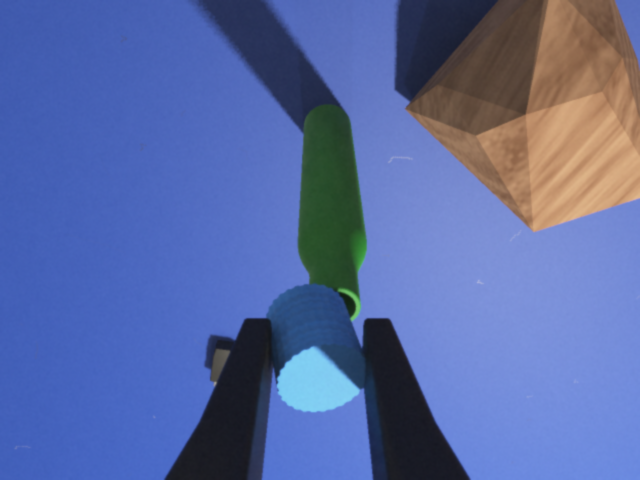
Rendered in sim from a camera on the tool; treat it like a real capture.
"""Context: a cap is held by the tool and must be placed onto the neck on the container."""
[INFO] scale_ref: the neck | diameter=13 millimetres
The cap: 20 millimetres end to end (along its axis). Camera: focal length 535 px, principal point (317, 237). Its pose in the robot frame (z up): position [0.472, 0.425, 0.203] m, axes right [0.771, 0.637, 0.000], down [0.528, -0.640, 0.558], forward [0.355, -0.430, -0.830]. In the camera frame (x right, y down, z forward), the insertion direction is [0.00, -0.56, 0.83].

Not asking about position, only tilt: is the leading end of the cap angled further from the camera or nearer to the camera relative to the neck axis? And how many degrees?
2.2 degrees further
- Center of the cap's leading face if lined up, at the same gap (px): (335, 321)
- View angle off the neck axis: 41.4 degrees
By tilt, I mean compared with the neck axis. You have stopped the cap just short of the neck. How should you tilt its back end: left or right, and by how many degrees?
Left, 11.2°
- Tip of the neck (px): (334, 307)
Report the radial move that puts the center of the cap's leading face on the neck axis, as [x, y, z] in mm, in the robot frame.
[6.3, 3.3, 0.0]
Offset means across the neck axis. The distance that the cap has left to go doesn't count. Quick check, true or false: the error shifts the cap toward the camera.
True
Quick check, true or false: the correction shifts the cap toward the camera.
False
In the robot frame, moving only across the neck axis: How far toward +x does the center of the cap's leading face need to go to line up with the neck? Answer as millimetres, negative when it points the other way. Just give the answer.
6.3
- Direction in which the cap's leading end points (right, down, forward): [-0.19, -0.51, 0.84]
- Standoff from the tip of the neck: 4.9 mm
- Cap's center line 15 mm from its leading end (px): (318, 361)
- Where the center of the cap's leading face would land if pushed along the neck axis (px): (306, 303)
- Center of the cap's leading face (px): (306, 316)
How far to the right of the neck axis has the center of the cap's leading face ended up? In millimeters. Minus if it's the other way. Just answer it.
-7.0
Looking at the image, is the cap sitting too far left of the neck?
Yes
